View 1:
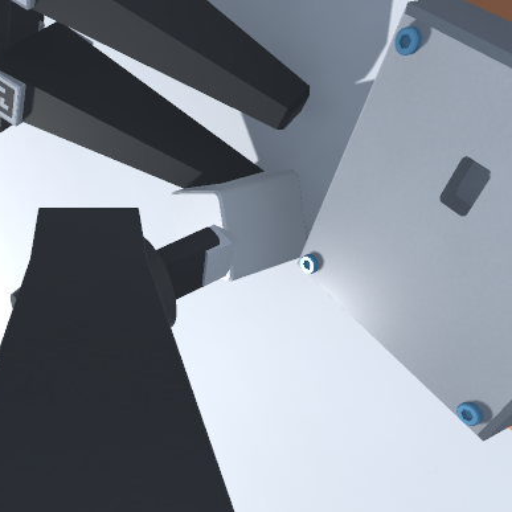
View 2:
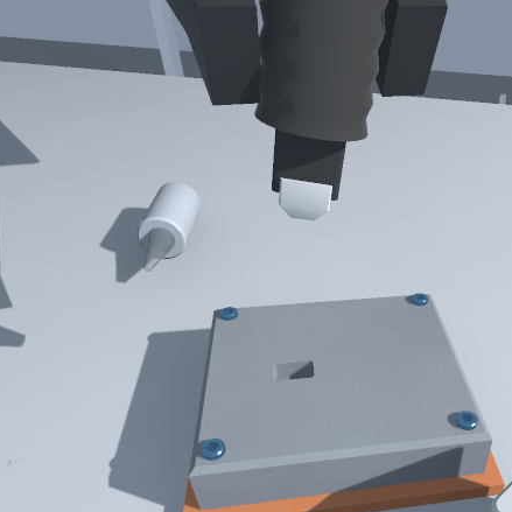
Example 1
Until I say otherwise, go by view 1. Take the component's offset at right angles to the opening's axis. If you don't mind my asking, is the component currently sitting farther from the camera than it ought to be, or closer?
farther

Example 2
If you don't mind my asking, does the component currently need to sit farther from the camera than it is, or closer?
closer

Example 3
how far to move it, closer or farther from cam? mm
closer, 10.9 mm

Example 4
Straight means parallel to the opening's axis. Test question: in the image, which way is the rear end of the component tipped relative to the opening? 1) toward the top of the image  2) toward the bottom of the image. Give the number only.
2

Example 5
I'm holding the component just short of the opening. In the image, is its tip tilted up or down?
Up

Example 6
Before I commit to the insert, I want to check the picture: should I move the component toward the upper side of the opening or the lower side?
Move it toward the lower side in the picture.

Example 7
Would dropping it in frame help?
Yes

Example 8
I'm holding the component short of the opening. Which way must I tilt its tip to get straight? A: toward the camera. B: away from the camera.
B

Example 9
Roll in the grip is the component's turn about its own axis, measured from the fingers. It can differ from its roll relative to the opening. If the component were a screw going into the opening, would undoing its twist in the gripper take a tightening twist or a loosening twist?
It would take a loosening twist of 11 degrees.
